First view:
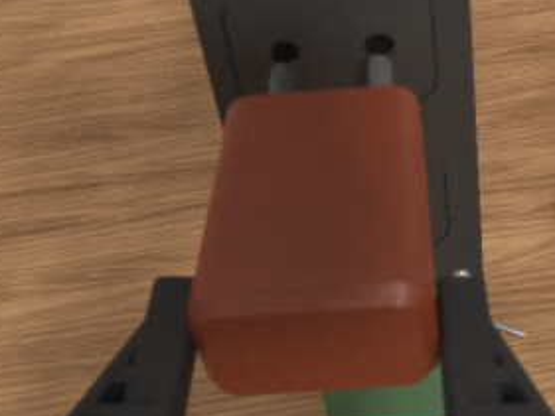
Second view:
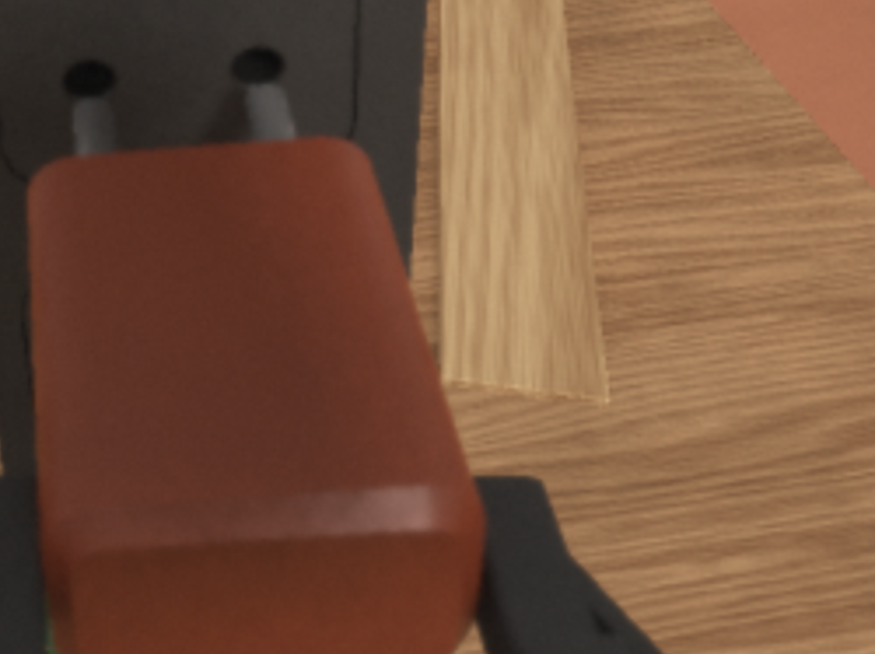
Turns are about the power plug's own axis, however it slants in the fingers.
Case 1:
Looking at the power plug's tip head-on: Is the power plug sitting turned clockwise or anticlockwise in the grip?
Clockwise
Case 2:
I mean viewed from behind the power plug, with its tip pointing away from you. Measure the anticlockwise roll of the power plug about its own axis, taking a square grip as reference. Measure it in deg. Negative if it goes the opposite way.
6
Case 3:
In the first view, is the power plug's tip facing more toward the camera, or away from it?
Away
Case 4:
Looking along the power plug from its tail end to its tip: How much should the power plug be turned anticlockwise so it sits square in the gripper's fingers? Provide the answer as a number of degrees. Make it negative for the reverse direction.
-6
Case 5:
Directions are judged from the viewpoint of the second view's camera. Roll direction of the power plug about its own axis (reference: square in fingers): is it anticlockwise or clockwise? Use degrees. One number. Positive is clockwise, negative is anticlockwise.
-6
